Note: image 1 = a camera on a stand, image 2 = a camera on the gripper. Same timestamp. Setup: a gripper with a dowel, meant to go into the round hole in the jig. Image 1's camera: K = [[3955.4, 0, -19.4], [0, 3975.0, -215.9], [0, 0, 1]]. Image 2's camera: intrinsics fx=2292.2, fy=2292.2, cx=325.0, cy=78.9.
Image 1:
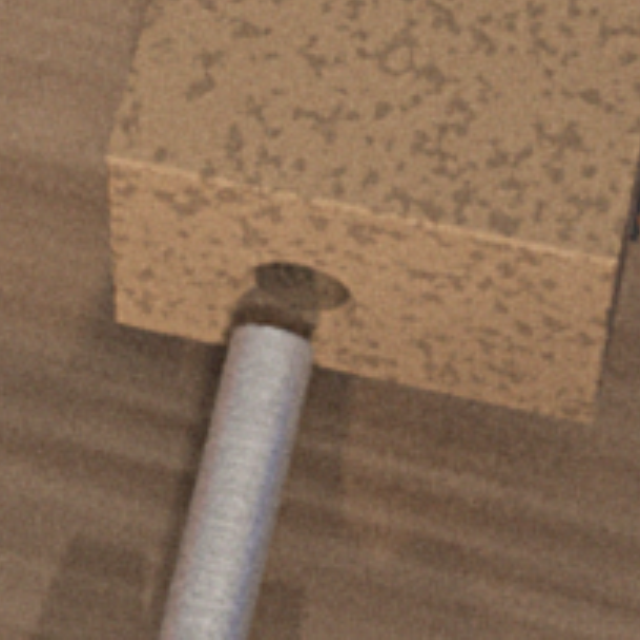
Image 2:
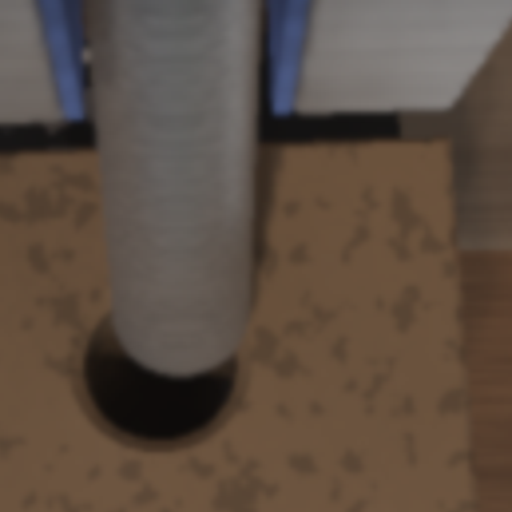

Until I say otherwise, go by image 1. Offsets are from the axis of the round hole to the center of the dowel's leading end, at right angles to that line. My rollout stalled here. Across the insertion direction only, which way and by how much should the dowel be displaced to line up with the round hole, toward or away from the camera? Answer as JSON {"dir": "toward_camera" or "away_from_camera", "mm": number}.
{"dir": "toward_camera", "mm": 2.0}
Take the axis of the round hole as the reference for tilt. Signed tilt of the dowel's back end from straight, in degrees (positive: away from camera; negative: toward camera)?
+9°
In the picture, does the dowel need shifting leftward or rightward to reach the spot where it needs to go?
It needs shifting rightward.
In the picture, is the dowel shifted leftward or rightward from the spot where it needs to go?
It's shifted leftward.
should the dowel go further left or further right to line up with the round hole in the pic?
further right
